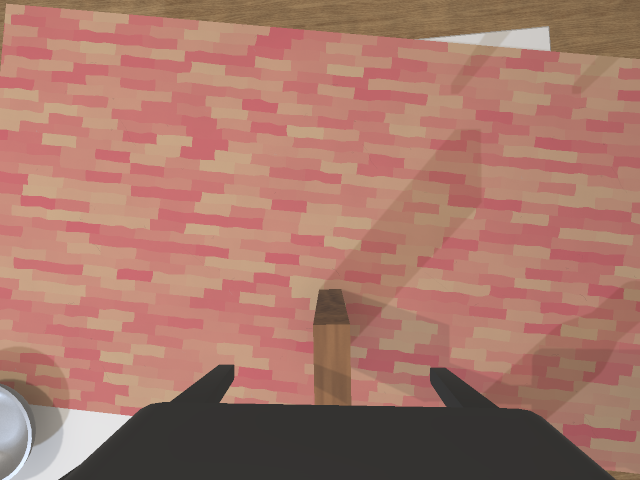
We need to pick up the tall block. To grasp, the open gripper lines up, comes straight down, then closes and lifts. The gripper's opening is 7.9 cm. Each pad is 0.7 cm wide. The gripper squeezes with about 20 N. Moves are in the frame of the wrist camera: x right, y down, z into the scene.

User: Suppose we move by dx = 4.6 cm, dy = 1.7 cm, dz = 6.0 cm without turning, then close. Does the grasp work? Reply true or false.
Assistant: false

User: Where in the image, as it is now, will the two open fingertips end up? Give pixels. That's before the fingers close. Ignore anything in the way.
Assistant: (338, 360) and (476, 362)

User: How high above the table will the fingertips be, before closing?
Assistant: 8.4 cm

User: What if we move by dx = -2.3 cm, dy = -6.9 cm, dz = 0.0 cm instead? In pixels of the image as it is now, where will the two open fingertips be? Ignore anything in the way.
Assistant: (177, 200) and (372, 201)

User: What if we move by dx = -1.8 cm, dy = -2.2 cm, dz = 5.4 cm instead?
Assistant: (225, 295) and (366, 296)

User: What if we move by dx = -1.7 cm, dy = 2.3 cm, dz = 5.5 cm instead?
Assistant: (228, 373) and (368, 375)

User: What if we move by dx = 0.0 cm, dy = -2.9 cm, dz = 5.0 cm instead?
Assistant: (256, 283) and (400, 284)

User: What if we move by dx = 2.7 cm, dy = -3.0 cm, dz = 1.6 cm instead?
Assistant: (302, 290) and (479, 292)

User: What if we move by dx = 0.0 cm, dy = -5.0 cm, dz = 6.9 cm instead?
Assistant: (262, 246) and (393, 247)

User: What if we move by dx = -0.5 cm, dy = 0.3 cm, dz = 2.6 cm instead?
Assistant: (237, 357) and (402, 359)

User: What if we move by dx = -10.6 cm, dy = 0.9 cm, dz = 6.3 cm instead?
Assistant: (82, 345) and (215, 347)
